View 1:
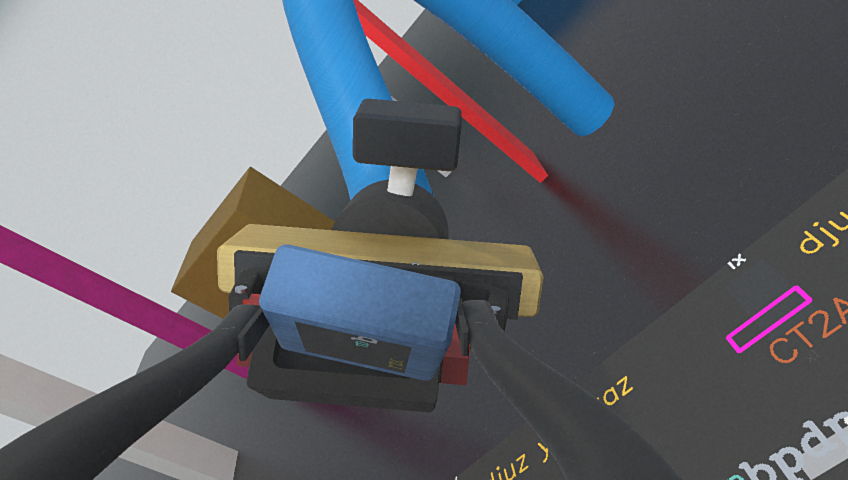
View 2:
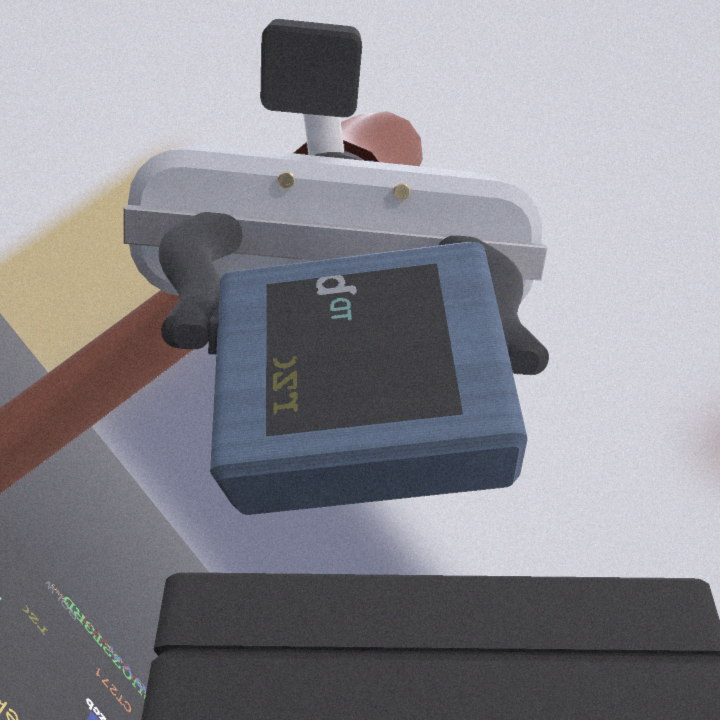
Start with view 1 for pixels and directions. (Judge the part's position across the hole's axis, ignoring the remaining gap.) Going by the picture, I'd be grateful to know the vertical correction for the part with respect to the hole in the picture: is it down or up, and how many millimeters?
Up, 2.2 mm
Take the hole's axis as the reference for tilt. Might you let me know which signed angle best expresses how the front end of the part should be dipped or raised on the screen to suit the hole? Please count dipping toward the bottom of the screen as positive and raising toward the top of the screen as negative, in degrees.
-3°
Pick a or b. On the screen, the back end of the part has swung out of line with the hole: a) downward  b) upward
b
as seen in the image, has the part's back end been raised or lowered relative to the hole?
it's been raised.
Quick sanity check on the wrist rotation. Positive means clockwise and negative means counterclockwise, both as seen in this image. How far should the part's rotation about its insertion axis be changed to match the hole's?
-7°
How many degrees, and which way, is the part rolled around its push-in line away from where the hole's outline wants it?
7° clockwise.
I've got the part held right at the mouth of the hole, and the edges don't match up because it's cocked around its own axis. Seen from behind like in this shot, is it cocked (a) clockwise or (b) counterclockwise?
a
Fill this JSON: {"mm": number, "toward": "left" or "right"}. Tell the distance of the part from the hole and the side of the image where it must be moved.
{"mm": 6.6, "toward": "left"}
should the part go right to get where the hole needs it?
no
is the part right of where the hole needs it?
yes
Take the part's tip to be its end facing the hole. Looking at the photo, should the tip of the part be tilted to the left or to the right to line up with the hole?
To the right.
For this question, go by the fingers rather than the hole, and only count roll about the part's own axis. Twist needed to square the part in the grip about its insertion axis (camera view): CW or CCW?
CCW
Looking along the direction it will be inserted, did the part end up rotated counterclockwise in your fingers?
No
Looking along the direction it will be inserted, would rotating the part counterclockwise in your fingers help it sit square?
Yes
